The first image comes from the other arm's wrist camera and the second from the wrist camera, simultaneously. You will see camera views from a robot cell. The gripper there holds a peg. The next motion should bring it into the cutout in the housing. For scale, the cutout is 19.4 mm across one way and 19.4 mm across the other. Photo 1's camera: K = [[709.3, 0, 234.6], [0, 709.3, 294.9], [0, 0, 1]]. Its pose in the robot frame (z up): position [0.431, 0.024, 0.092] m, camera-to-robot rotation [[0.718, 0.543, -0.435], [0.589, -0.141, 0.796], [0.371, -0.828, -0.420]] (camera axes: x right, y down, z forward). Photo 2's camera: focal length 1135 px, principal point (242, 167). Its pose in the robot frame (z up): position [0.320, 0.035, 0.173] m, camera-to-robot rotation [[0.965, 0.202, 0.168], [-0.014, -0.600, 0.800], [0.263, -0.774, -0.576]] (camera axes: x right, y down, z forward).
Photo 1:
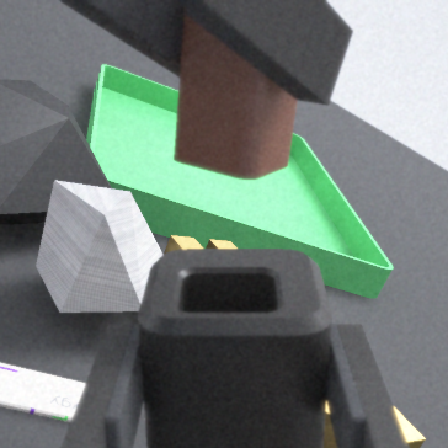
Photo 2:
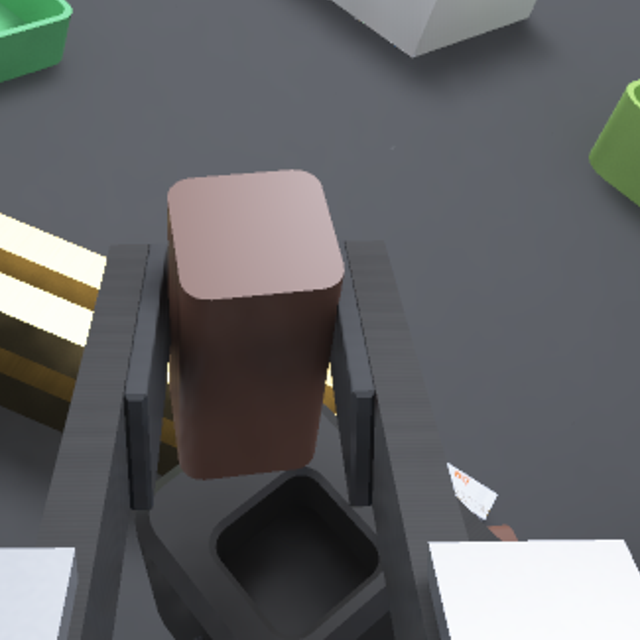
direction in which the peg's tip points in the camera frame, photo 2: [-0.04, 0.70, 0.71]
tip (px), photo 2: (240, 415)
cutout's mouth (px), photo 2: (296, 549)
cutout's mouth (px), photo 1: (228, 288)
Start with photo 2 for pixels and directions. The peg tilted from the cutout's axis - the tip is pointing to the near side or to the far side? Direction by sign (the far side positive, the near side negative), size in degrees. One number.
-5
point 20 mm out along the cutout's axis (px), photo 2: (296, 492)
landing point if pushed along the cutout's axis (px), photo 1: (231, 262)
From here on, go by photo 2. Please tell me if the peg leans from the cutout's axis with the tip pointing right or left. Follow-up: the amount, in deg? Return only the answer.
left, 5 degrees
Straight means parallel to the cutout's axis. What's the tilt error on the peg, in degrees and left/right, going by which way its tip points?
5° left
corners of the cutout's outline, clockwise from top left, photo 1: (183, 268), (274, 268), (279, 310), (176, 310)
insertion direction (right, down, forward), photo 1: [0.00, 0.90, 0.44]
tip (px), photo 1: (231, 162)
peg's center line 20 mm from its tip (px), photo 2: (246, 329)
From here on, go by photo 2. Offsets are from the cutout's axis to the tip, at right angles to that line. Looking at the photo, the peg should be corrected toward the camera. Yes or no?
Yes
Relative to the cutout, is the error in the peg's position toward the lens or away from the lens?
Away from the lens
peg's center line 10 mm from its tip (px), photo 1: (237, 112)
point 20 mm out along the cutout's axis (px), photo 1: (228, 192)
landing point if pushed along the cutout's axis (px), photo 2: (245, 482)
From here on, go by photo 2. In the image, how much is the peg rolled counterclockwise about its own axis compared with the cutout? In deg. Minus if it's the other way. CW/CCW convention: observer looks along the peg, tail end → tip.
-30
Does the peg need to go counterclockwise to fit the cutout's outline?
Yes
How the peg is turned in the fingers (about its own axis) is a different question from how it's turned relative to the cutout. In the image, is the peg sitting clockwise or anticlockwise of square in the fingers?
anticlockwise
